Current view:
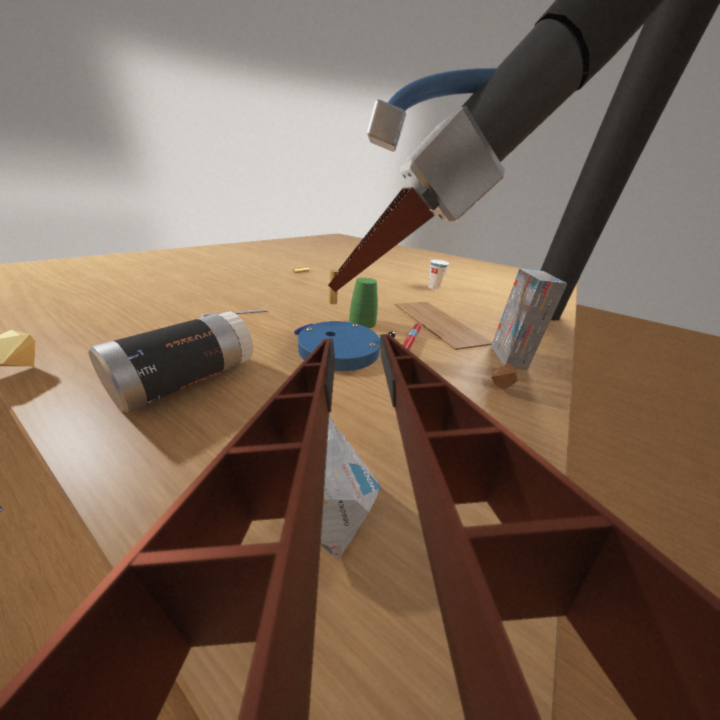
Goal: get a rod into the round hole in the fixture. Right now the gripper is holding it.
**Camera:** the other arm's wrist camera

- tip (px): [332, 303]
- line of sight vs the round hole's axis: 64 degrees
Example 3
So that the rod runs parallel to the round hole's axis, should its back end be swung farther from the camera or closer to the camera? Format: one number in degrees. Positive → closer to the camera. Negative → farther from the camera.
0
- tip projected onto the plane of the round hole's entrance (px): [331, 331]
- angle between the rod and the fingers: 41 degrees
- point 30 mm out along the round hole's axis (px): [331, 309]
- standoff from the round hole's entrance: 34.7 mm
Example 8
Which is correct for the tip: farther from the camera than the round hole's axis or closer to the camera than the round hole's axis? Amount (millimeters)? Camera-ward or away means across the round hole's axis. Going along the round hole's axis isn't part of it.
Can't tell exactly from this view: somewhere between 4.0 mm farther and 15.0 mm farther. I'd look again from closer, or from another side.
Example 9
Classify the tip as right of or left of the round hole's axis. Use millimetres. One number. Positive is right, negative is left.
1.2
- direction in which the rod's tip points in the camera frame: [-0.09, 0.86, 0.51]
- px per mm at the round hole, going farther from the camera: 0.4
